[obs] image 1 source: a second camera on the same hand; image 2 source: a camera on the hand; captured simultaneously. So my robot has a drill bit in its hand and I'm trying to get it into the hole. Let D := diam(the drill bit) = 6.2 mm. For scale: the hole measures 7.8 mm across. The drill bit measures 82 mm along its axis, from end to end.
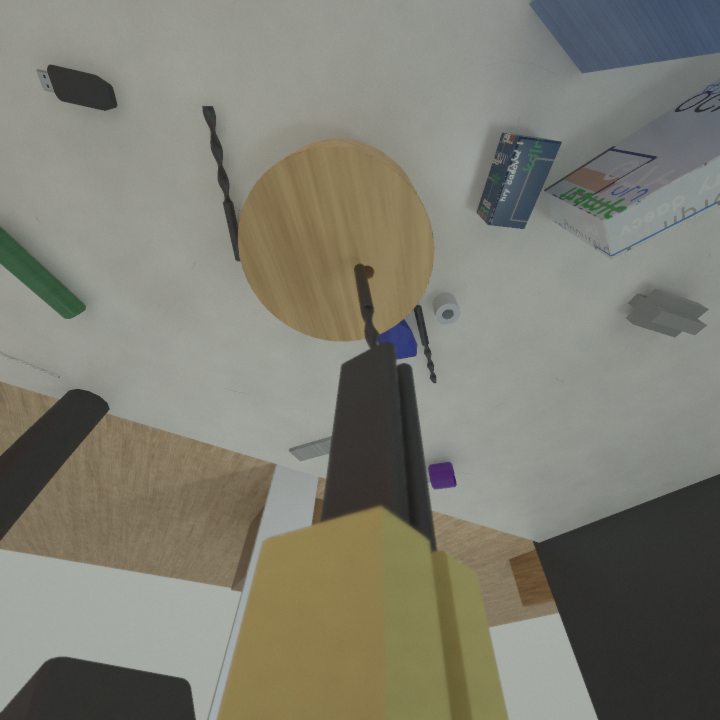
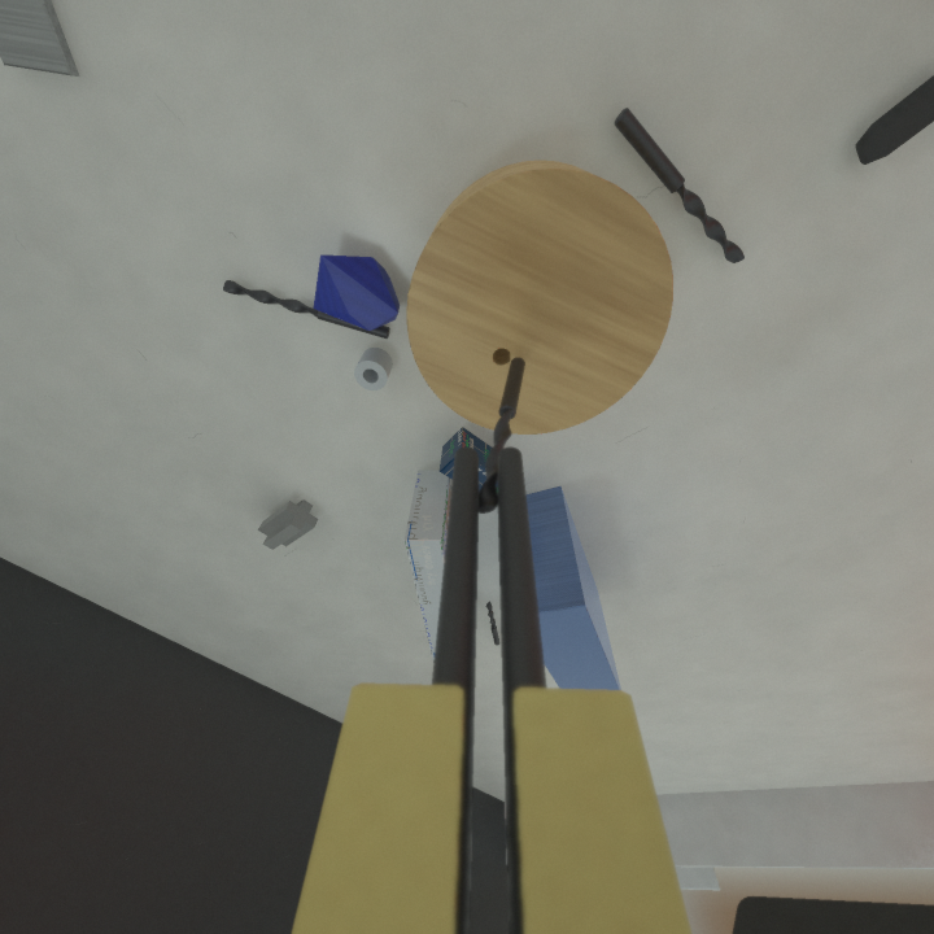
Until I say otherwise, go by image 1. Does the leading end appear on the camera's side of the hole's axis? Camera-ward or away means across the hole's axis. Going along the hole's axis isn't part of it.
yes

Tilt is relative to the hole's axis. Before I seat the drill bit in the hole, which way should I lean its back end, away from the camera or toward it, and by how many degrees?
Toward the camera, by 5.8 degrees.

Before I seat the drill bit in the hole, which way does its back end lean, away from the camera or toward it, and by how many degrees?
Away from the camera, by 5.8 degrees.
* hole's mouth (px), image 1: (367,272)
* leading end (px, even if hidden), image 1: (359,268)
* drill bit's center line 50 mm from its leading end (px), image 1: (370,328)
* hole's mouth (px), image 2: (501,357)
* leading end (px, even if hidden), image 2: (518,363)
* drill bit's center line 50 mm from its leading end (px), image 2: (502,436)
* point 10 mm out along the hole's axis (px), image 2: (502,367)
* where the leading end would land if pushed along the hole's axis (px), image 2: (517,356)
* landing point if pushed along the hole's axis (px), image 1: (359,263)

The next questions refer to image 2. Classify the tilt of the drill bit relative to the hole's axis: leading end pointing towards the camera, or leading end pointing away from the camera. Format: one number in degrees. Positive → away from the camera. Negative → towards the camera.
-1.2
